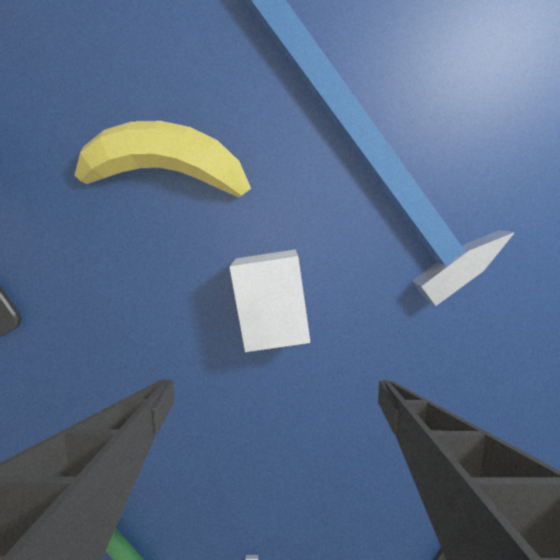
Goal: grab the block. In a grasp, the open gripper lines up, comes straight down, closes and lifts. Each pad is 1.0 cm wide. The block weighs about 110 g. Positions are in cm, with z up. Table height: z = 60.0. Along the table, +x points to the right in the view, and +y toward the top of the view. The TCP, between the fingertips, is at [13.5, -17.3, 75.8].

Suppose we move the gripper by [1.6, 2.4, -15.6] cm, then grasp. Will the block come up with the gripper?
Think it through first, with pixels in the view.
Open fingertips: [245, 267] and [347, 268]
Their height above the table: 0.2 cm
Way in: a finger hits the block at [240, 269].
Answer: No.
